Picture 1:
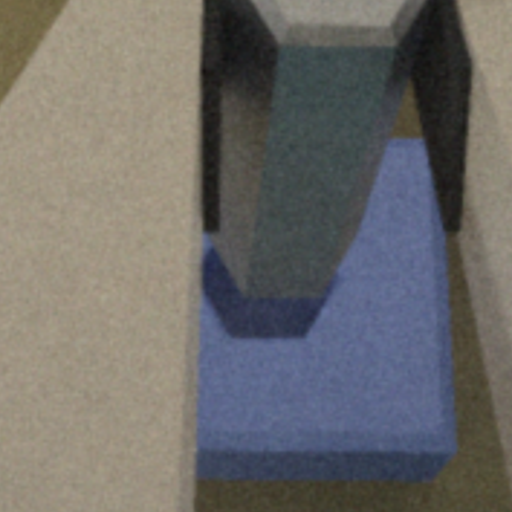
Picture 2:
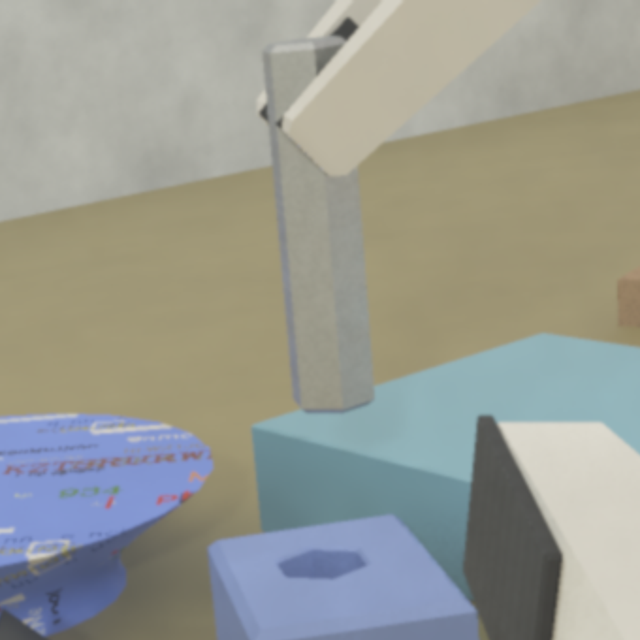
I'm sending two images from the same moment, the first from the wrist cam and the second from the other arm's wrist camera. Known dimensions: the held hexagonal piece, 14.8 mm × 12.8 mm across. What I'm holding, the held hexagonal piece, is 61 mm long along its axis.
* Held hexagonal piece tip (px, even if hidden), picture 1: (281, 237)
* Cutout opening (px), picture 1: (267, 274)
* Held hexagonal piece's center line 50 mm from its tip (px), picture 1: (323, 23)
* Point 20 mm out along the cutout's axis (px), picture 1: (277, 221)
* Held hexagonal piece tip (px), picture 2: (334, 404)
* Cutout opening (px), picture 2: (321, 561)
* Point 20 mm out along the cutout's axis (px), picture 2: (312, 455)
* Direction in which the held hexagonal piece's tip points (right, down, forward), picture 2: [0.12, 0.94, 0.33]
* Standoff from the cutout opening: 28.7 mm
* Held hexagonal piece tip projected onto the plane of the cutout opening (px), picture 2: (346, 558)
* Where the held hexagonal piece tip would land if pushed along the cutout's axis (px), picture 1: (266, 312)
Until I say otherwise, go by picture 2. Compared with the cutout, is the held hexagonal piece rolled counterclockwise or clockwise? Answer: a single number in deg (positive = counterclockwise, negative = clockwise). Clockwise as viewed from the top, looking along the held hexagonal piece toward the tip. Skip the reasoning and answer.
0.0
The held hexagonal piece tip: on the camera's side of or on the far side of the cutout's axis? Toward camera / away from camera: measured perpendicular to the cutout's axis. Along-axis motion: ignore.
Far side
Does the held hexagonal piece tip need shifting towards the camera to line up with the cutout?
Yes
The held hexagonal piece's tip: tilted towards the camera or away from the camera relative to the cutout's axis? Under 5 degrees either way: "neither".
neither
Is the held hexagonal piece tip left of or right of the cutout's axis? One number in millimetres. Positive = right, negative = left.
4.4
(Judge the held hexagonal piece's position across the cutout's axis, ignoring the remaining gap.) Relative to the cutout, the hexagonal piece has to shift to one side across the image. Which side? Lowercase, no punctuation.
left
